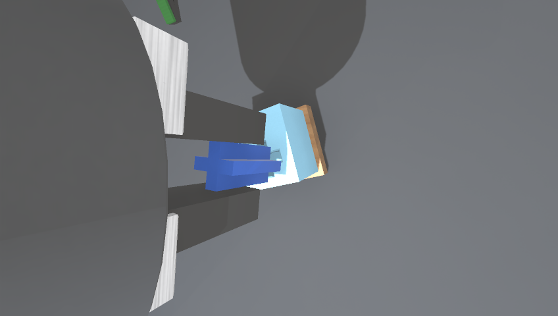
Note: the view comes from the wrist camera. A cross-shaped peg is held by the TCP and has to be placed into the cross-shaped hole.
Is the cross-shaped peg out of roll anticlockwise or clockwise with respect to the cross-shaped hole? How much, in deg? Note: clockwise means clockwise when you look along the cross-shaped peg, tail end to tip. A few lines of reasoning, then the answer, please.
Across its tip, its midline runs from (263, 181) to (266, 146)
Matched to the cross-shaped hole, that would run from (268, 181) to (261, 147)
So it's rolled about 19° clockwise
Final answer: Clockwise, 19 degrees
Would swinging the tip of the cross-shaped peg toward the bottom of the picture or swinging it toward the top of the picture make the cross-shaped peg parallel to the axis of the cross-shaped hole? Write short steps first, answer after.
Tip at (265, 164)
30 mm back along its center line: (228, 165)
If it were straight, that would be at (229, 172)
The difference has a component of 7.8 px toward the top of the picture
At about 2.49 px/mm, that's 7.8 / 2.49 = 3.1 mm
Its tail end leans asin(3.1 / 30) = 6° that way, so its tip points toward the bottom of the picture
Final answer: Up
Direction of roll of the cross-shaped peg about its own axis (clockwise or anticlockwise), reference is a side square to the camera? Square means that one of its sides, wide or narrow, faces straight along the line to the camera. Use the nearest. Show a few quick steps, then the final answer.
Across its tip, its midline runs from (263, 181) to (266, 146)
Square to the camera, that would run from (265, 181) to (264, 146)
So it's rolled about 8° clockwise
Final answer: Clockwise
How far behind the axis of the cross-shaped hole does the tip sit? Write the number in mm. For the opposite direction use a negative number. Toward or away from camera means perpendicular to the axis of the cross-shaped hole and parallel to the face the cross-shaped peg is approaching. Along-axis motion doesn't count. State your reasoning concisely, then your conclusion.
Tip at (265, 164), cross-shaped hole at (264, 159)
Gap along the axis ≈ 5.0 mm
Pushed straight in, it lands at (269, 163)
Its miss has a component of 4.0 px toward the viewer
Scale that way ≈ 1.61 px/mm
Offset = 4.0 / 1.61 = 2.5 mm
Final answer: -2.5
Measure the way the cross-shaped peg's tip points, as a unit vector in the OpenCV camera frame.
[0.44, 0.01, 0.90]
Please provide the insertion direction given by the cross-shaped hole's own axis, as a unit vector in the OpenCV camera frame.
[0.42, -0.09, 0.90]
